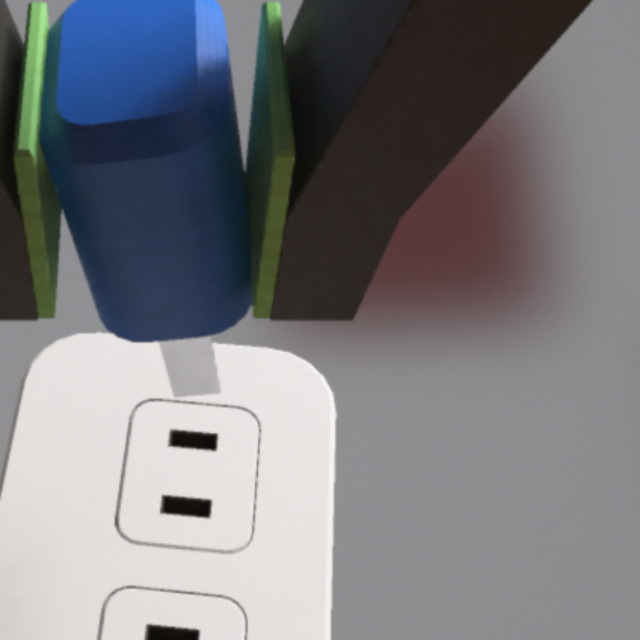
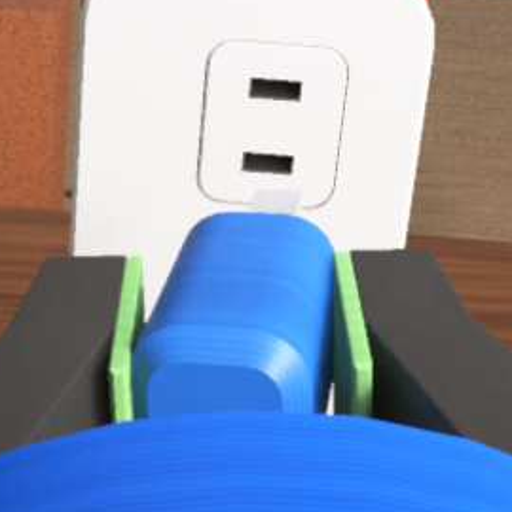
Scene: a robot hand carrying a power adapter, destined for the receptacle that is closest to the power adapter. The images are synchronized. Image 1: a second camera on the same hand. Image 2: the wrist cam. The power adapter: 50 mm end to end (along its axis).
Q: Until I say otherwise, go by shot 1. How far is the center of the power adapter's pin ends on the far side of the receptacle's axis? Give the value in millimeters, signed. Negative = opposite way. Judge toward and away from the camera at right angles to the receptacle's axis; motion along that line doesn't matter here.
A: -1.8
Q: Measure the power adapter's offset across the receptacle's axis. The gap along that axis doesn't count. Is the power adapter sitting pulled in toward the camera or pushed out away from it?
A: Pulled in toward the camera, 1.8 mm.
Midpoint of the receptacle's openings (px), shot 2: (271, 127)
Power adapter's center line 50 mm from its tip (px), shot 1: (128, 53)
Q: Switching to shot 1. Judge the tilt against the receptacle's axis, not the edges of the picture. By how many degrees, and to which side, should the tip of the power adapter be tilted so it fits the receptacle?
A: 9.6° to the left
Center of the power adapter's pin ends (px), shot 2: (280, 237)
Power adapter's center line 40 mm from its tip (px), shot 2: (232, 395)
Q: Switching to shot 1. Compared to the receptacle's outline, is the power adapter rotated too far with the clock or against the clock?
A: against
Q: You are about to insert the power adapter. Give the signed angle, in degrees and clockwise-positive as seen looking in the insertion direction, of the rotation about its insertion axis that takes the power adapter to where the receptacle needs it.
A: +6.4°
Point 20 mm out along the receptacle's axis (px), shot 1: (193, 408)
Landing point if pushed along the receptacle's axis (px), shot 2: (270, 137)
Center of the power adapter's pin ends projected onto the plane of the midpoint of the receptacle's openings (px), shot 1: (189, 482)
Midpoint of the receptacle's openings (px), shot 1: (189, 472)
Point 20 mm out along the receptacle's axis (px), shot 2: (276, 176)
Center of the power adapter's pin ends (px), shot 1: (196, 353)
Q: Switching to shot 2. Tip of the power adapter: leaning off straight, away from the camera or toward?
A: Away
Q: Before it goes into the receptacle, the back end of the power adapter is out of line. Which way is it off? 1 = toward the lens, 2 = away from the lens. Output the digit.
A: 1
